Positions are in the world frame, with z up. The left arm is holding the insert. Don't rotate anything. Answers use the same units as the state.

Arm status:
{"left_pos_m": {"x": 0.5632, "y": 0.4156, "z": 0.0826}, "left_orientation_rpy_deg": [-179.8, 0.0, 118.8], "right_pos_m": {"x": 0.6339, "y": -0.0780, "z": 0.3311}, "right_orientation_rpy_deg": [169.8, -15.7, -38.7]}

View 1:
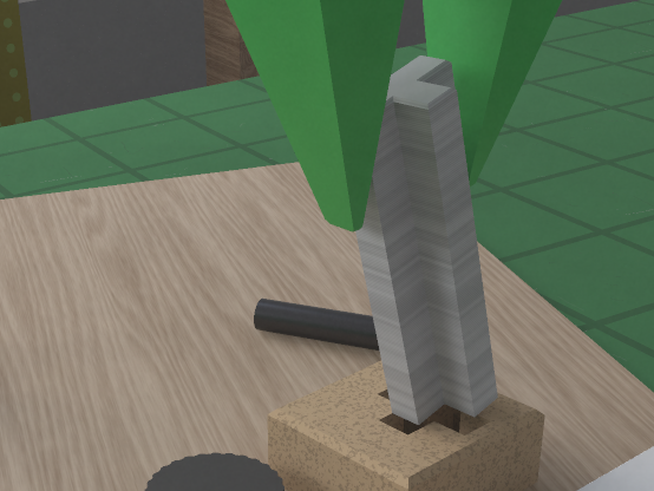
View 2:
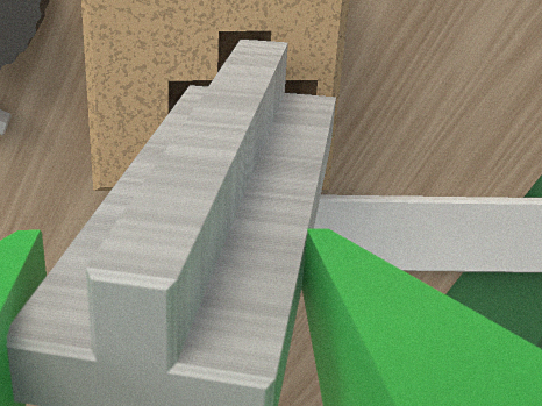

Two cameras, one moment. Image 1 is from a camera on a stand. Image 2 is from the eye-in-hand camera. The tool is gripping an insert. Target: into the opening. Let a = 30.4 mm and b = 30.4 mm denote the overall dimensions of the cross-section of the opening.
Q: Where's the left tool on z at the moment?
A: 0.0826 m

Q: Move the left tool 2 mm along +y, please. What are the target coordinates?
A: {"x": 0.5632, "y": 0.4176, "z": 0.0826}

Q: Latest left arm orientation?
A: [-179.8, 0.0, 118.8]

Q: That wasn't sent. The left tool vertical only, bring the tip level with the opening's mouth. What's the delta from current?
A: {"x": 0.0000, "y": 0.0000, "z": -0.0037}
